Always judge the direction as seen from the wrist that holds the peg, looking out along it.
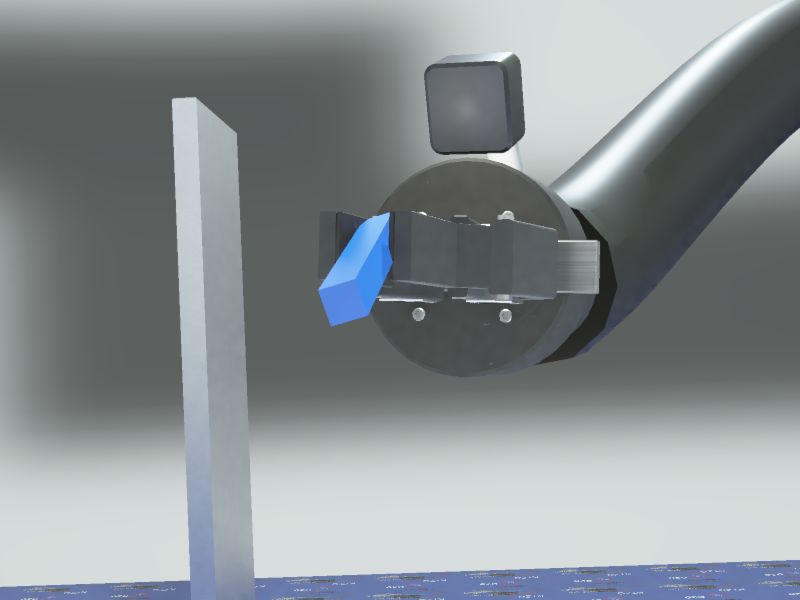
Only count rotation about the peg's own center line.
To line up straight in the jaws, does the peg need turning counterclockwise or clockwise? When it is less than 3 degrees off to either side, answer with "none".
Counterclockwise
